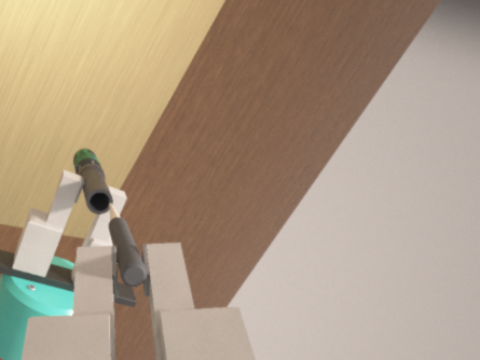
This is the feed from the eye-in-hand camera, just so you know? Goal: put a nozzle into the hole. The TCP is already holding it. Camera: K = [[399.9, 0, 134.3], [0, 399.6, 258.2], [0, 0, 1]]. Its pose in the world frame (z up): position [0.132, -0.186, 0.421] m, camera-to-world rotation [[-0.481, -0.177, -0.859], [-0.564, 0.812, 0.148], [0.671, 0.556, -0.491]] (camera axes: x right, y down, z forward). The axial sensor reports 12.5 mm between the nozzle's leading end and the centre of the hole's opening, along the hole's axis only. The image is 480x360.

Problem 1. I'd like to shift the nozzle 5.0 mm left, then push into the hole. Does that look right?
Not yet. Tilt the nozzle's rear end 8° away from the camera, pivoting on its tip. Then make that move, and push it straight in.

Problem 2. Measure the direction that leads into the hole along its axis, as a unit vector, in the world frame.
[-0.57, -0.13, -0.81]

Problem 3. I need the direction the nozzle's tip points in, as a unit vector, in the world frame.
[-0.67, -0.08, -0.74]

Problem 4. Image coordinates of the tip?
[110, 204]

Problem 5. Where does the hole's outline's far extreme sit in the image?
[103, 210]

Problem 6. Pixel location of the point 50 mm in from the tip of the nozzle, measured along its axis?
[119, 231]

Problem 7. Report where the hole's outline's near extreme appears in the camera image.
[96, 192]

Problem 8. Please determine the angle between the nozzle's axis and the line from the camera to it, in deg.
14°

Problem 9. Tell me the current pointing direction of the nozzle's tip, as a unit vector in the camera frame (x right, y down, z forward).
[-0.13, -0.35, 0.93]

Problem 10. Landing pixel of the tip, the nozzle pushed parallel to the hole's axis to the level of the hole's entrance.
[107, 196]

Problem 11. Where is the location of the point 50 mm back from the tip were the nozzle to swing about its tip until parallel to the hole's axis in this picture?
[126, 243]
